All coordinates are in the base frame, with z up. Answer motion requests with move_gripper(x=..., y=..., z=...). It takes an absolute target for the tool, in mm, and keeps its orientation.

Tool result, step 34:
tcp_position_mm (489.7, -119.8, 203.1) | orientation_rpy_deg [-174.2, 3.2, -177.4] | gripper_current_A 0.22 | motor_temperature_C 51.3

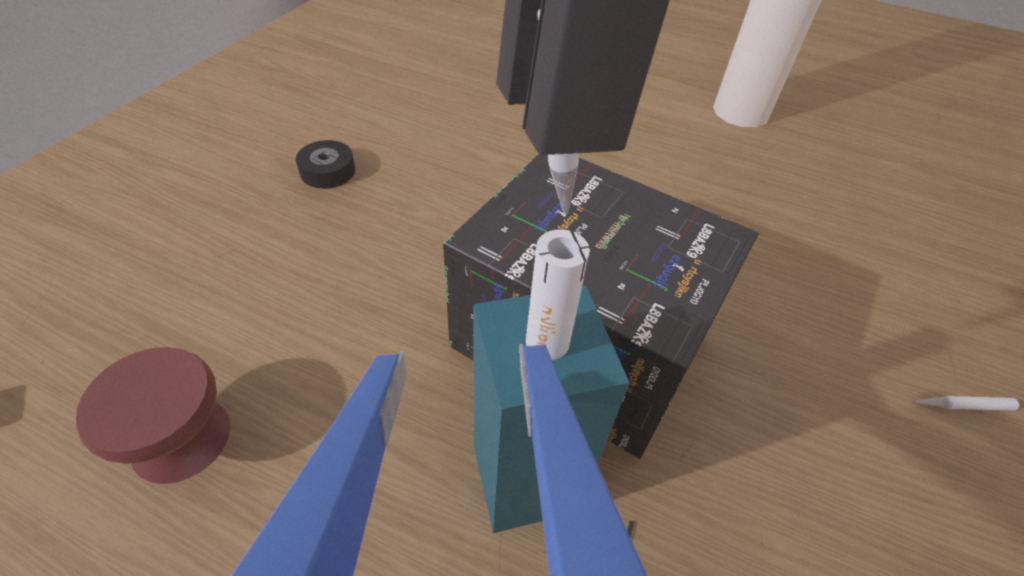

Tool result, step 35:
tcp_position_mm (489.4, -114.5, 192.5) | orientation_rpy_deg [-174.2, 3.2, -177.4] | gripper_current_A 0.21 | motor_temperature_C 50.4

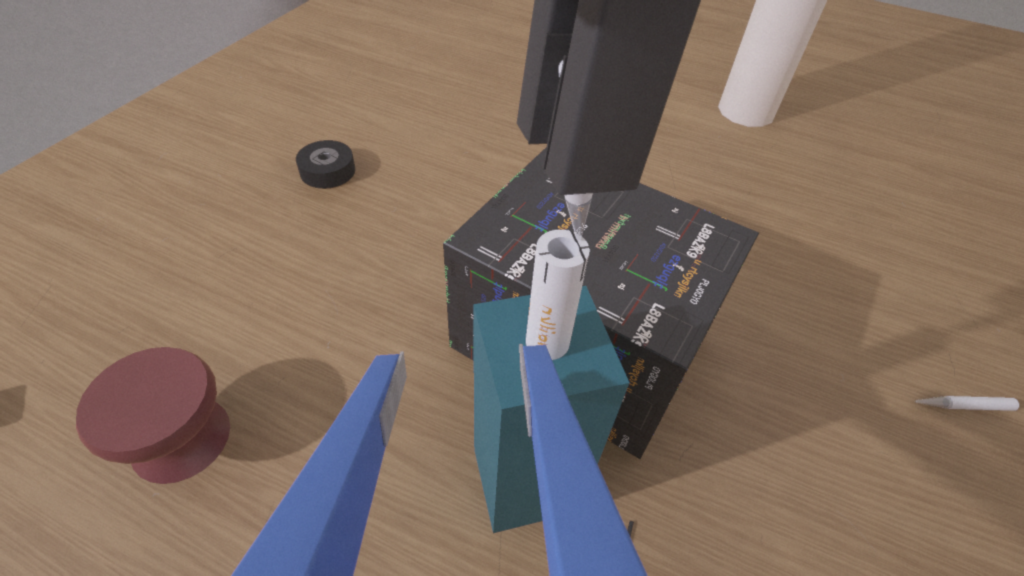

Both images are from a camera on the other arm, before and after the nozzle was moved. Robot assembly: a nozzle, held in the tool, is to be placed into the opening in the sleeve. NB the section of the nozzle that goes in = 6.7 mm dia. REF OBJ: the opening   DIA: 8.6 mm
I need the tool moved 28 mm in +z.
move_gripper(x=489.4, y=-114.5, z=220.5)

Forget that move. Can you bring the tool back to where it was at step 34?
move_gripper(x=489.7, y=-119.8, z=203.1)

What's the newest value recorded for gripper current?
0.21 A
